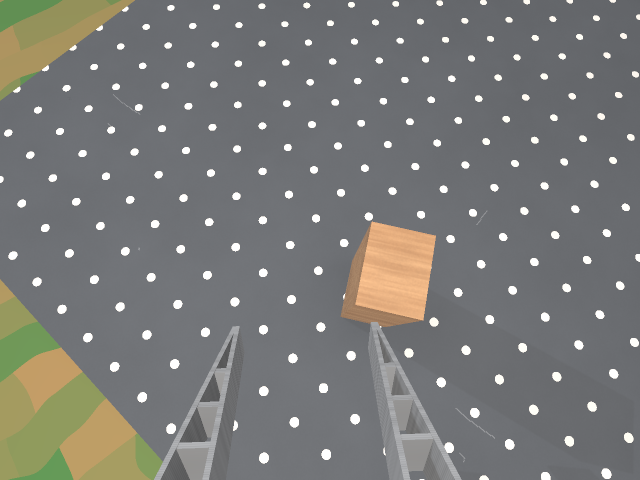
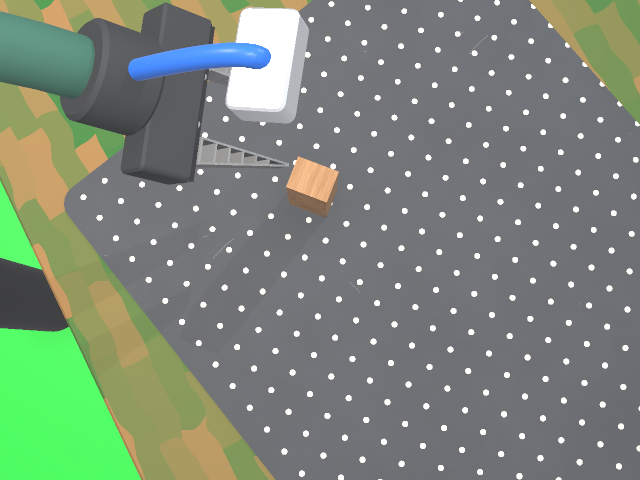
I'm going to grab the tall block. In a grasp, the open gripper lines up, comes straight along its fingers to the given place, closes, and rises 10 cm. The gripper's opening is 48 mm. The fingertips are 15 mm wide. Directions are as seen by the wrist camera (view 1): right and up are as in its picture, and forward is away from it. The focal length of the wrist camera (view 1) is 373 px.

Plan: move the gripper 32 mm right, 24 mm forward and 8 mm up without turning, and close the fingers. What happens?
It's held firmly, and lifts cleanly.
